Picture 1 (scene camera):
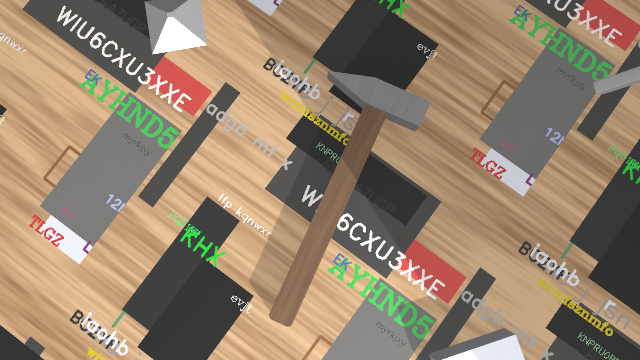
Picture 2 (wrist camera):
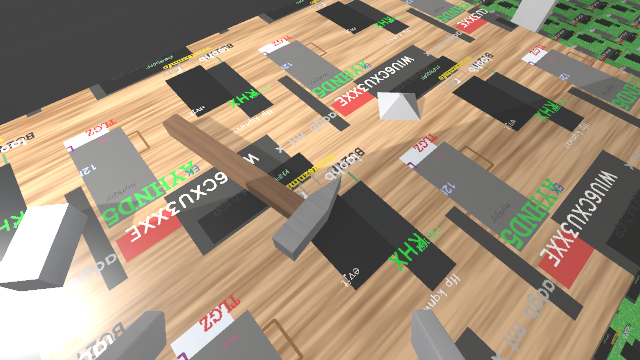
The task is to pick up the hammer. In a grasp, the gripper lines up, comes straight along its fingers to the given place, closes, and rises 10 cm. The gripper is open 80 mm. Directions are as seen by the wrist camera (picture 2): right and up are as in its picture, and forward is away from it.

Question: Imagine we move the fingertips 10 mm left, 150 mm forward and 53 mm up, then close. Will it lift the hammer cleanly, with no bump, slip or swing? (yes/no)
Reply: no

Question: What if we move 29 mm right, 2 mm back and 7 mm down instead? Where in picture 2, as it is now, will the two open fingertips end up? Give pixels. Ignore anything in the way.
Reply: (252, 352) and (501, 350)

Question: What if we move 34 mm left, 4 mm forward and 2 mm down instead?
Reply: (74, 326) and (307, 325)

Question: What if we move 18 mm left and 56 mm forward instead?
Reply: (190, 271) and (343, 271)
